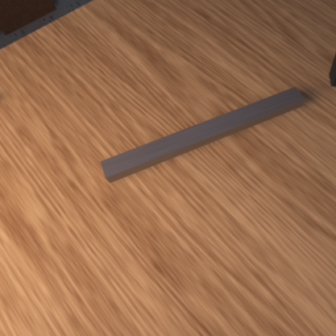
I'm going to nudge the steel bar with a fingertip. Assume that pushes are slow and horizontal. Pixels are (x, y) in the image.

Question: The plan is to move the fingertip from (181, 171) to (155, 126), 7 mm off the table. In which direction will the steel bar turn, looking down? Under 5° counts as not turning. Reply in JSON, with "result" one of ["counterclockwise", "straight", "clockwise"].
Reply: {"result": "clockwise"}
